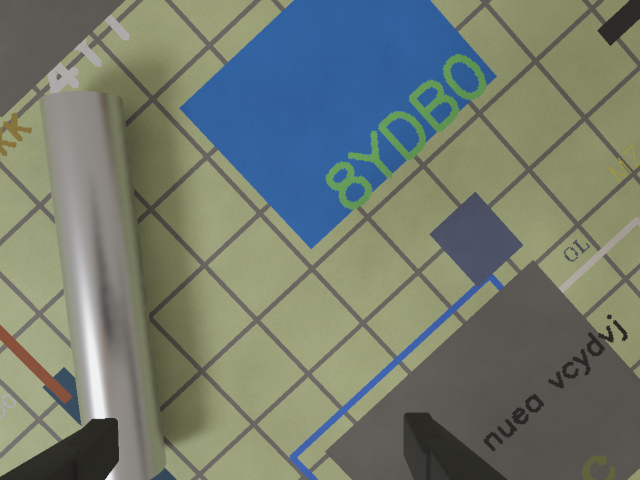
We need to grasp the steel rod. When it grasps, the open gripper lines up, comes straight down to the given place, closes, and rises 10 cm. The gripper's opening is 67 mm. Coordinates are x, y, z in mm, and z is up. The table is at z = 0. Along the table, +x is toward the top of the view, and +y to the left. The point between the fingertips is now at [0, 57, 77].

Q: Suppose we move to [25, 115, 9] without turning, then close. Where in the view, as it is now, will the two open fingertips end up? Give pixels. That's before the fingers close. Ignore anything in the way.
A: [23, 291] and [209, 289]

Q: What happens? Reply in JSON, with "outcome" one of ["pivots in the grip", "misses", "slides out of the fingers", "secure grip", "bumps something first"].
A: {"outcome": "secure grip"}

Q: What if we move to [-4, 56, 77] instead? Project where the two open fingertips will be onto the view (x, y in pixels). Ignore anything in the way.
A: [124, 456] and [407, 450]

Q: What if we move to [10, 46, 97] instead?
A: [140, 435] and [481, 429]
